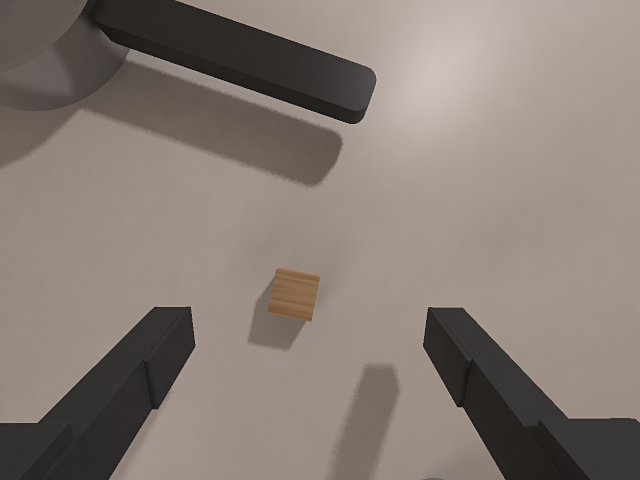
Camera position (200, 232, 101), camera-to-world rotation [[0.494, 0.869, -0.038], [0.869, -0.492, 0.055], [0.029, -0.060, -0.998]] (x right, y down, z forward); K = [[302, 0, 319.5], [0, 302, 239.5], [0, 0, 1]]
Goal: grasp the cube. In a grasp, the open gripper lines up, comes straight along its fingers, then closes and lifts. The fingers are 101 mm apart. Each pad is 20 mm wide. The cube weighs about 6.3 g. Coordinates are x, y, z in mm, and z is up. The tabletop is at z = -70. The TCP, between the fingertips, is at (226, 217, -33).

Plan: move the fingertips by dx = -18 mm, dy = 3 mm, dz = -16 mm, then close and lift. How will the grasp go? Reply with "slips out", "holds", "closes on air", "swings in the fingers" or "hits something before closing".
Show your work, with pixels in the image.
Open fingertips: (194, 284) and (398, 285)
Their height above the table: 20 mm
Way in: clear.
The fingers overlap it by 5 mm from their tips.
Width at the pads: 24 mm
Once gripped, the pads press on it about 15° from head-on.
Weight: about 6.3 g
Center of mass: (294, 292)
The pads can hold that.
Answer: holds

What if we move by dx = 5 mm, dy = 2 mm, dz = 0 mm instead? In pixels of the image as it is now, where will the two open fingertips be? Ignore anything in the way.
(204, 334) and (435, 334)

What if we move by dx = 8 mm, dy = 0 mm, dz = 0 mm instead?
(202, 342) and (433, 342)

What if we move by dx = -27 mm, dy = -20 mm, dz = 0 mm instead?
(123, 295) and (356, 296)

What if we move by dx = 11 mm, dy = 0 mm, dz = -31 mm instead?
(226, 330) and (413, 331)
